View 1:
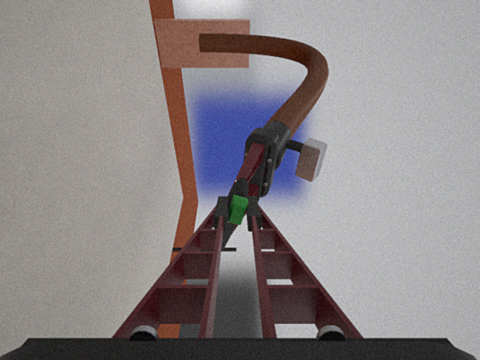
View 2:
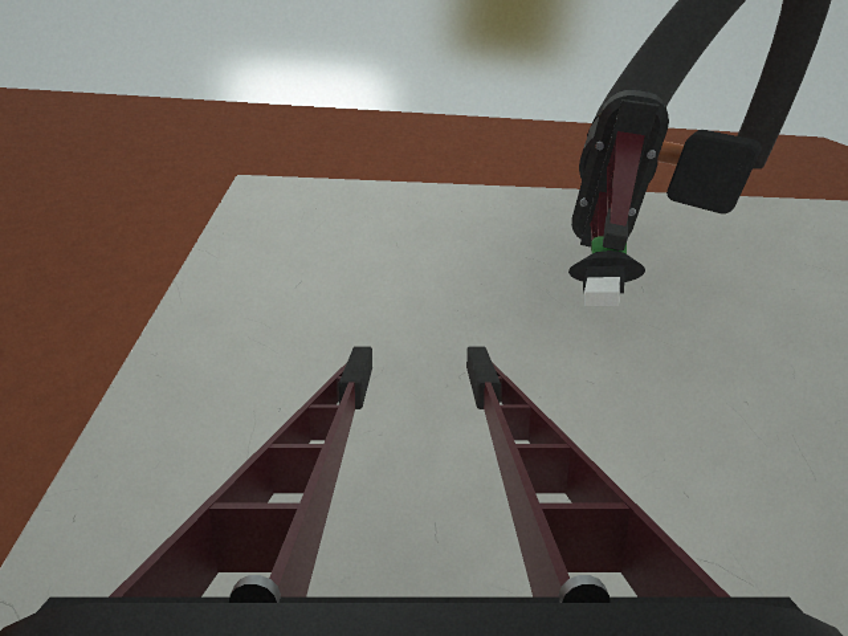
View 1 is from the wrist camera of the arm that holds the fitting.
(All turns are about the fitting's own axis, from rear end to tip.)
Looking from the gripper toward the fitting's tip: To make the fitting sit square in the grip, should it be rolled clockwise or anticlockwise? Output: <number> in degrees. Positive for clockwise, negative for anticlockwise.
-16.9

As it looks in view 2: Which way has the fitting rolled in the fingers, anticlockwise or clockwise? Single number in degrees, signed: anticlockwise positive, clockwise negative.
16.9

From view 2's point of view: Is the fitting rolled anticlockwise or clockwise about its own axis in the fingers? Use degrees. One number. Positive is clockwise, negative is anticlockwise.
-16.9
